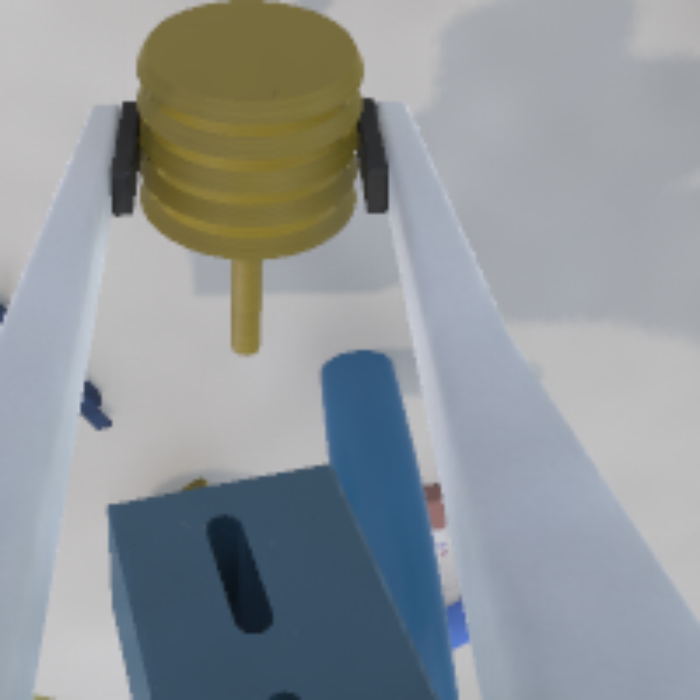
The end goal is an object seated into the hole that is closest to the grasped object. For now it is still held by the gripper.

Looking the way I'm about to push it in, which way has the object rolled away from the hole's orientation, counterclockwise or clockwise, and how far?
Clockwise, 15°.

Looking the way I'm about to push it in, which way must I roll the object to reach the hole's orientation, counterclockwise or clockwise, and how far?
Counterclockwise, 15°.
